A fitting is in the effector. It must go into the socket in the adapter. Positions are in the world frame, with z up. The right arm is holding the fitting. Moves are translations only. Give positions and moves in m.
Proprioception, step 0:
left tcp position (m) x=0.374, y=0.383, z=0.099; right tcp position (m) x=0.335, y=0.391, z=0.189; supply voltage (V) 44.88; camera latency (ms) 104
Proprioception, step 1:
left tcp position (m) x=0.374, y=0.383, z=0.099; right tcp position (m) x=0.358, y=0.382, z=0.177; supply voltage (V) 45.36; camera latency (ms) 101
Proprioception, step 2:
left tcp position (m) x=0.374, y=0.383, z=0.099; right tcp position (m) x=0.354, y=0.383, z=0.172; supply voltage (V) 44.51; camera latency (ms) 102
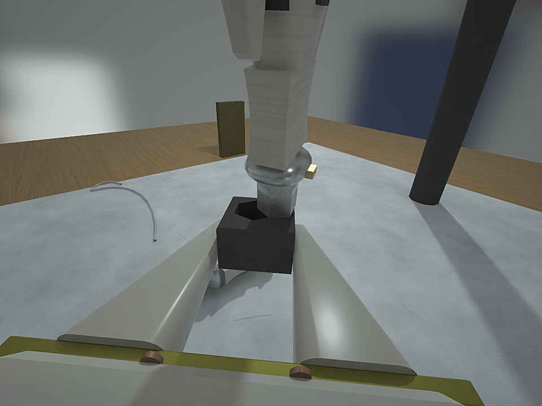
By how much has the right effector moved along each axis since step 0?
x=0.019, y=-0.008, z=-0.017
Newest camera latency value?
102 ms
